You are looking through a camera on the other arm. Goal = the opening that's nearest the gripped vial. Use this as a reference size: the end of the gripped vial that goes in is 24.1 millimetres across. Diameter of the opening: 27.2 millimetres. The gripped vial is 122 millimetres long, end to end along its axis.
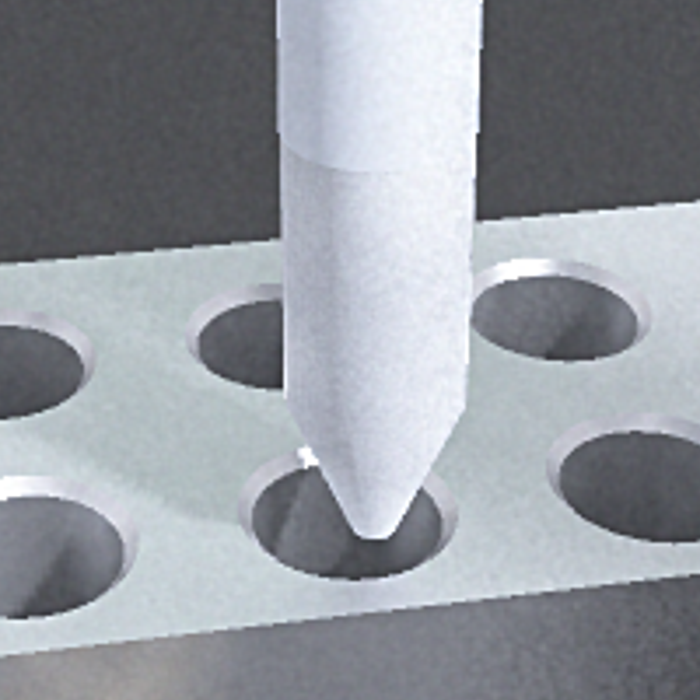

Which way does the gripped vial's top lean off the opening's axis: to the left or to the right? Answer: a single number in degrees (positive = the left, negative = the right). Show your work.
Tip at (373, 526)
50 mm back along its center line: (377, 204)
If it were straight, that would be at (392, 211)
The difference has a component of 15.4 px to the left
At about 8.04 px/mm, that's 15.4 / 8.04 = 1.9 mm
Its top leans asin(1.9 / 50) = 2° that way, so its tip points to the right
Answer: 2
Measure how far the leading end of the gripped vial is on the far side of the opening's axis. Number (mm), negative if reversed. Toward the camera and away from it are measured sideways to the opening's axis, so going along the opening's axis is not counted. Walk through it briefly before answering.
Tip at (373, 526), opening at (347, 508)
Gap along the axis ≈ 2.5 mm
Pushed straight in, it lands at (373, 540)
Its miss has a component of 29.8 px nearer to the camera
Scale that way ≈ 4.46 px/mm
Offset = 29.8 / 4.46 = 6.7 mm
Answer: -6.7
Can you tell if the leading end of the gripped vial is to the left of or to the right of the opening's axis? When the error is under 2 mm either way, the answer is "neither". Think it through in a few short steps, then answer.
Tip at (373, 526), opening at (347, 508)
Gap along the axis ≈ 2.5 mm
Pushed straight in, it lands at (373, 540)
Its miss has a component of 27.3 px to the right
Scale that way ≈ 7.16 px/mm
Offset = 27.3 / 7.16 = 3.8 mm
Answer: right
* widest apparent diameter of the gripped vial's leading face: 44 px
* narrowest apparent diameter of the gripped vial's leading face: 26 px
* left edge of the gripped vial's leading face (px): (352, 525)
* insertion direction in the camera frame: [0.00, 0.83, 0.55]
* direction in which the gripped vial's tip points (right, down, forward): [0.04, 0.85, 0.52]
